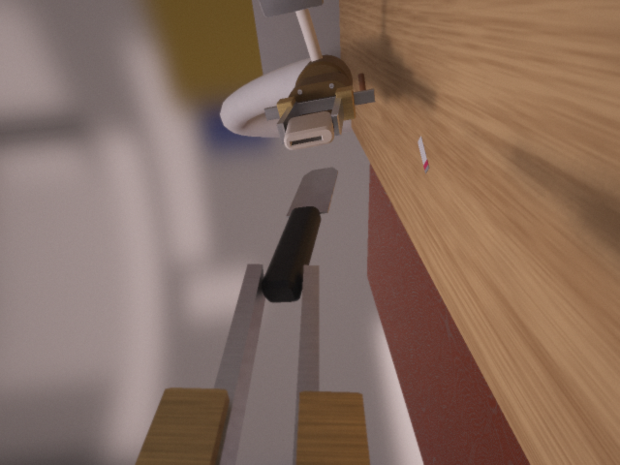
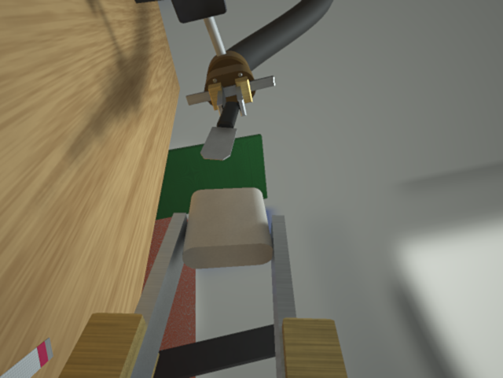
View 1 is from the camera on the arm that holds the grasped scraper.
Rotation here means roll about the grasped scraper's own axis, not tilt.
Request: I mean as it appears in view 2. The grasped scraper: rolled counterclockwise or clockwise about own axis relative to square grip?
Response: Clockwise
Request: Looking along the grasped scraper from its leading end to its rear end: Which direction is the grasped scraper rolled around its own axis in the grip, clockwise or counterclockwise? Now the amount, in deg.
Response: Clockwise, 14°
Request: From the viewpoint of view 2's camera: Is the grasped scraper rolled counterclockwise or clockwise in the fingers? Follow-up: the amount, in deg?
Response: Clockwise, 14°
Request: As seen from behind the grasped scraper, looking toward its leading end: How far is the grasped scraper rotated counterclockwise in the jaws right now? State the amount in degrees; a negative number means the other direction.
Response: 14
